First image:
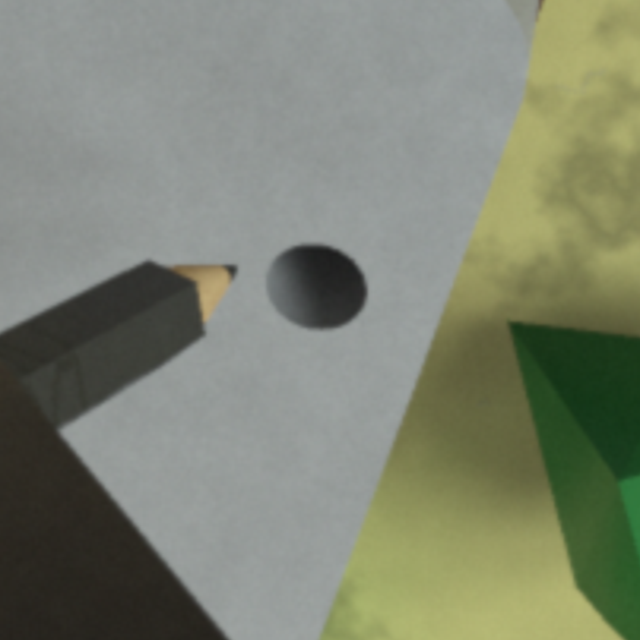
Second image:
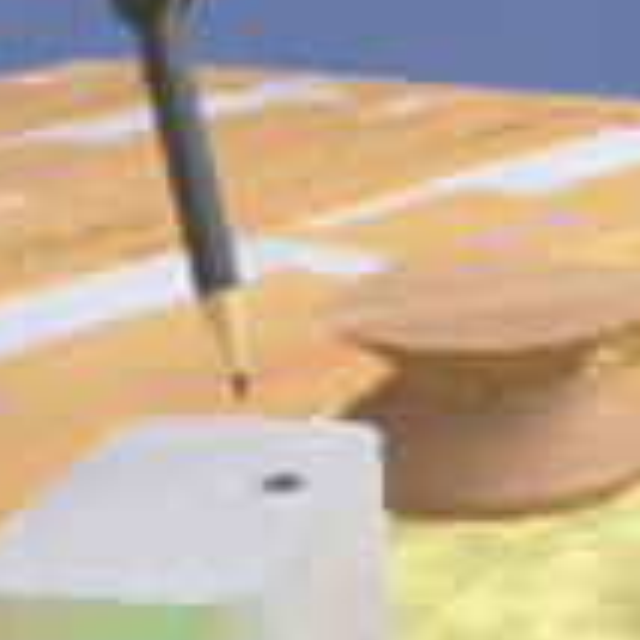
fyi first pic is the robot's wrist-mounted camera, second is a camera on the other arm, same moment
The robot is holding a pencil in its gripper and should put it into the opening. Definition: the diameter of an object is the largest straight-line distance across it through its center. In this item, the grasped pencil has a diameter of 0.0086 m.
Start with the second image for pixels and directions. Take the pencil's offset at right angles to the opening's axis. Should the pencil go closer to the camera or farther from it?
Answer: Closer
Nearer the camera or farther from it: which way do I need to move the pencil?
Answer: Nearer the camera.
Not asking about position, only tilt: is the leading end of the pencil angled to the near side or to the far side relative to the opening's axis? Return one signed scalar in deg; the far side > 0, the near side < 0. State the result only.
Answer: -17
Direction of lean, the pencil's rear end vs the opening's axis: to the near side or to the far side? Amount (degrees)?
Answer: 17° to the far side
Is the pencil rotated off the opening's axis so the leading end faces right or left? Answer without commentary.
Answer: right
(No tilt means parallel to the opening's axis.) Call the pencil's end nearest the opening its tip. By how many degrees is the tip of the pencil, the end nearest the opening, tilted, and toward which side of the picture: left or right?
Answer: 8° to the right
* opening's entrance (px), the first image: (316, 287)
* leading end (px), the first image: (233, 268)
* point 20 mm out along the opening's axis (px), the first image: (281, 400)
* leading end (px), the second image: (244, 401)
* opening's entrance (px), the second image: (279, 484)
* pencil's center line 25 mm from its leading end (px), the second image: (209, 252)
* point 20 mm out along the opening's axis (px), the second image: (269, 368)
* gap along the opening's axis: 1.22 cm
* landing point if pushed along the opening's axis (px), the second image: (251, 470)
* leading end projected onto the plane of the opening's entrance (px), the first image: (257, 206)
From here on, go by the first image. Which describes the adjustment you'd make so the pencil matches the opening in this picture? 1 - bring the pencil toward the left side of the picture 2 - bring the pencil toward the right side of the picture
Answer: 2
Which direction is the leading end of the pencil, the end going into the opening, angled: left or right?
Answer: right
